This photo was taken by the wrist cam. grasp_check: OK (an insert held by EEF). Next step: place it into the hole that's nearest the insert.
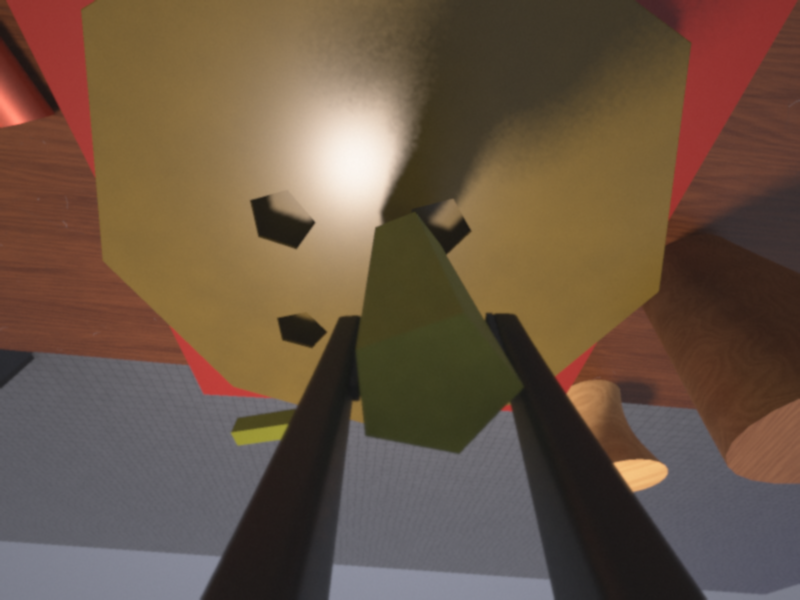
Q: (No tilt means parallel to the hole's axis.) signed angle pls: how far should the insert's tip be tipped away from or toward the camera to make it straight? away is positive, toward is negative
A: -16°
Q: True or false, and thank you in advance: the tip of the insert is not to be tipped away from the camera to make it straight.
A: True
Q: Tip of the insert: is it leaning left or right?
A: Left.
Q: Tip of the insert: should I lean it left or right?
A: Right.
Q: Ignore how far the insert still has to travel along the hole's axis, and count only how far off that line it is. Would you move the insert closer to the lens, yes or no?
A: Yes
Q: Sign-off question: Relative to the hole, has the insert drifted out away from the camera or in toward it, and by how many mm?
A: Out away from the camera, 1 mm
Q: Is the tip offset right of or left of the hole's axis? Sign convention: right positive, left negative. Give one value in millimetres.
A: -16
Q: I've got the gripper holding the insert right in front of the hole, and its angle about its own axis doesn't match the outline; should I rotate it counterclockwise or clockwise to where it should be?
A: Rotate it 5° clockwise.
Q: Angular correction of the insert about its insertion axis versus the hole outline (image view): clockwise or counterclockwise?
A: clockwise
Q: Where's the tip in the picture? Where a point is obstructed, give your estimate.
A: (405, 246)
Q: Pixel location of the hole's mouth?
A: (437, 229)
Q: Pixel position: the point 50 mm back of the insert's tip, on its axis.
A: (412, 285)
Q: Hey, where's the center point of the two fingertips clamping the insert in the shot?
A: (426, 320)
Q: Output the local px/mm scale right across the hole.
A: 2.1
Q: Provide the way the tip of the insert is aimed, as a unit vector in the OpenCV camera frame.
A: [-0.02, -0.38, 0.92]
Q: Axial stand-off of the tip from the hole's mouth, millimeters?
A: 11 mm
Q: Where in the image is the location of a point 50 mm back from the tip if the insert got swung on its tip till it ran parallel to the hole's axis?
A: (403, 320)
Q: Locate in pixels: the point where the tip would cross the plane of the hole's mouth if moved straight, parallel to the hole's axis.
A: (405, 234)
